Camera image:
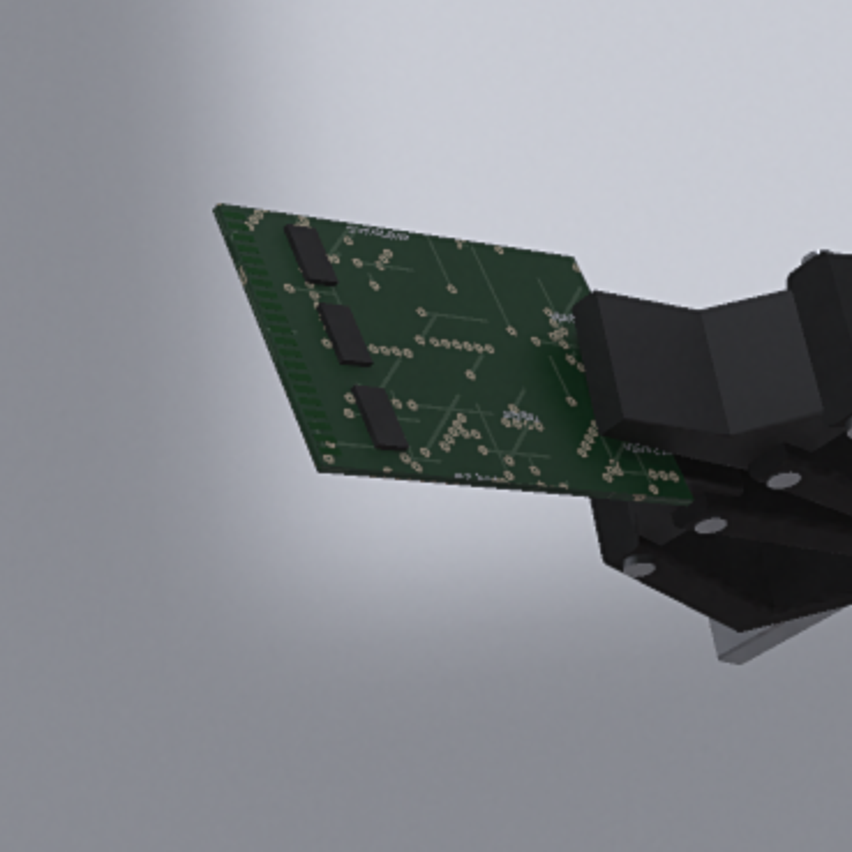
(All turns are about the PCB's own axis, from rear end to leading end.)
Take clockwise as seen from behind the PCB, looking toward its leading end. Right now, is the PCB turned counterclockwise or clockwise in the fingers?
Clockwise
